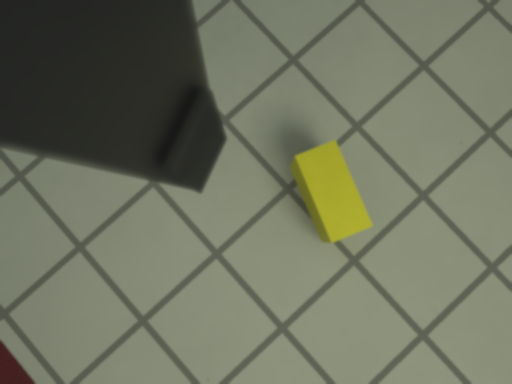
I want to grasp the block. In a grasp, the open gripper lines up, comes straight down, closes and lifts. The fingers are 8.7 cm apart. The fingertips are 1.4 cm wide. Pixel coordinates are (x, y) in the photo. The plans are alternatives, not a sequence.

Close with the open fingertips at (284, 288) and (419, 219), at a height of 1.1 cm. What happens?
The fingers miss it, and close on air.

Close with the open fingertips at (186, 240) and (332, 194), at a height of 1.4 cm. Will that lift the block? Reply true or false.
false

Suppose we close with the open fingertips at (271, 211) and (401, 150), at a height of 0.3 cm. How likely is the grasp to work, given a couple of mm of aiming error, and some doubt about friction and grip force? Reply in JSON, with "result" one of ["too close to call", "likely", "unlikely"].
{"result": "likely"}

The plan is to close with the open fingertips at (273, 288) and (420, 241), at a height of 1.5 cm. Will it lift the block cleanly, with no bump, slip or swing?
No

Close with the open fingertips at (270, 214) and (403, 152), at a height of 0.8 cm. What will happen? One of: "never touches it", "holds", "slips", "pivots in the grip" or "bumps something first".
holds

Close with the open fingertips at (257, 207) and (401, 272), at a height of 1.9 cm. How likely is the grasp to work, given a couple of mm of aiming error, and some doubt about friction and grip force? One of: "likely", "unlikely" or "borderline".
unlikely
